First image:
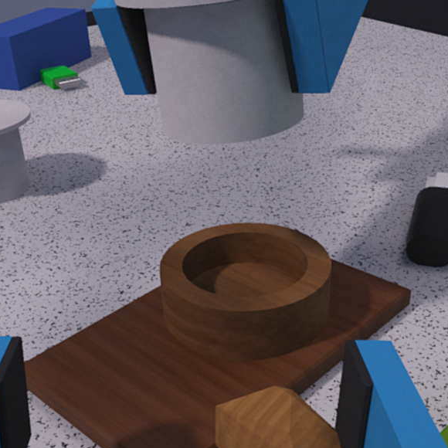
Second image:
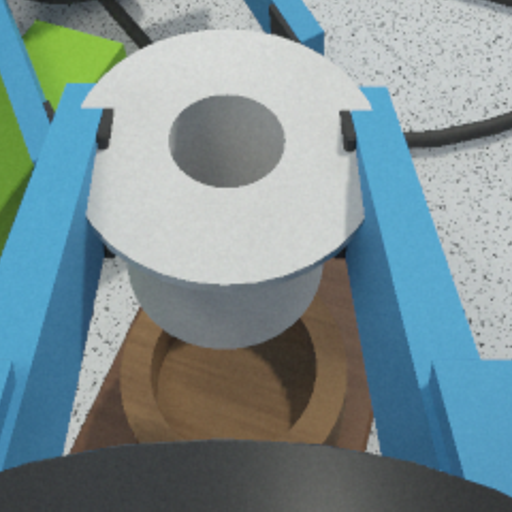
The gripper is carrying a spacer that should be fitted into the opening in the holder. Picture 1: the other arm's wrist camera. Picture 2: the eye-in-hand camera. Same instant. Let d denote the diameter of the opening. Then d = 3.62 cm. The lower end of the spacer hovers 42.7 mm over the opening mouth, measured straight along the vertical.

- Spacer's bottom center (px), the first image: (232,120)
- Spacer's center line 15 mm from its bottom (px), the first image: (226,59)
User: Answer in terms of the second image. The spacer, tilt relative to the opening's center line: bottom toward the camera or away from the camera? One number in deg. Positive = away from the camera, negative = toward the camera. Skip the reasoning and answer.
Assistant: 1
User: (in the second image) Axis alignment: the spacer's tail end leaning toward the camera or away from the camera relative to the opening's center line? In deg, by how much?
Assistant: Toward, 1°
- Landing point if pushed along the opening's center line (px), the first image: (237,264)
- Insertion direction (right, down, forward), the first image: [0.05, 0.85, 0.53]
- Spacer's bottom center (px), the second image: (225,252)
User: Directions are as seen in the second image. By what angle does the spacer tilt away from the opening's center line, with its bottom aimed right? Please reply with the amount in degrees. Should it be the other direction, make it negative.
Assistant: -5
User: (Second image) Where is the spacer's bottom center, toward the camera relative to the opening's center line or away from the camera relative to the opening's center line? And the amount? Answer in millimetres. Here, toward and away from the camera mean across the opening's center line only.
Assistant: Away, 1.5 mm
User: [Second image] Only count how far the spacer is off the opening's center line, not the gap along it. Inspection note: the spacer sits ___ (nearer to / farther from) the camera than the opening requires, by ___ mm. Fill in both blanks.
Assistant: Farther from, 1.5 mm
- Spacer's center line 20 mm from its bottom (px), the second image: (226,189)
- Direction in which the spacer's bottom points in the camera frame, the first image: [0.13, 0.86, 0.49]
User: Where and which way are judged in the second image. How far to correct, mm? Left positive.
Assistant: 1.8 mm
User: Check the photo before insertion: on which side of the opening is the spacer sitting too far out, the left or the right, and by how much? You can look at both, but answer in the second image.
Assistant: The right, 1.8 mm
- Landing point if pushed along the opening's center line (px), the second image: (240,355)
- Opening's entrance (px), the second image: (233,364)
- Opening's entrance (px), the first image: (244,262)
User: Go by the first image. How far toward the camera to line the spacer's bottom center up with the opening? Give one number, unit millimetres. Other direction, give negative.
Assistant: -1.1
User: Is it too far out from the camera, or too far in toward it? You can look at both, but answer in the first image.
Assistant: Too far in toward the camera, 1.1 mm.
